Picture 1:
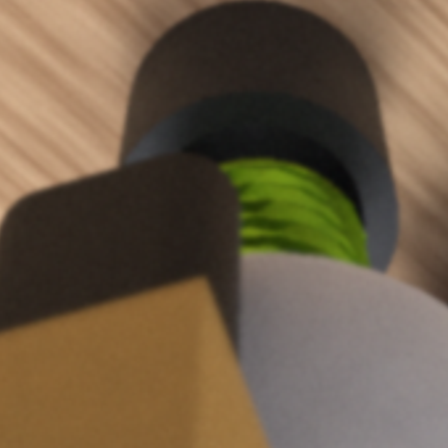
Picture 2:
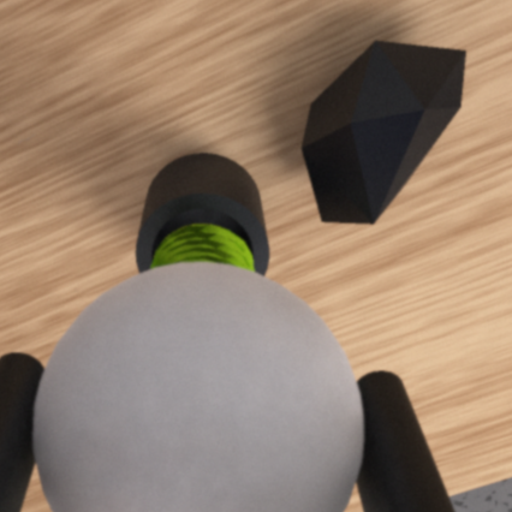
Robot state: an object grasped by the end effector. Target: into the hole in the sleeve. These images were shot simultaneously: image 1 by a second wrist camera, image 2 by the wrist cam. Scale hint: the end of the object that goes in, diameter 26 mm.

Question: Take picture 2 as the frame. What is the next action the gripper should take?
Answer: It's lined up and straight, so guide it straight in.
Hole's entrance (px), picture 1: [254, 225]
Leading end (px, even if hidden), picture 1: [257, 252]
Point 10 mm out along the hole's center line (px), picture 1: [255, 265]
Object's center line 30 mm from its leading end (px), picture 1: [260, 397]
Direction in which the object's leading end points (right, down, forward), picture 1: [0.00, -0.49, 0.87]
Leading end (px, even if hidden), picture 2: [202, 267]
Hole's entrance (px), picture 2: [202, 256]
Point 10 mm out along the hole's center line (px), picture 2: [202, 274]
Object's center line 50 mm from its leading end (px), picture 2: [199, 390]
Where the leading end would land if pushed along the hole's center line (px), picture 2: [202, 255]
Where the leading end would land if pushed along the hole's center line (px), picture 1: [257, 224]

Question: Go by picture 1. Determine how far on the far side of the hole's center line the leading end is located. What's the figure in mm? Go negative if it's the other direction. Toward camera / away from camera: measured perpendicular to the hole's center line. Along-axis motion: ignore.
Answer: 0
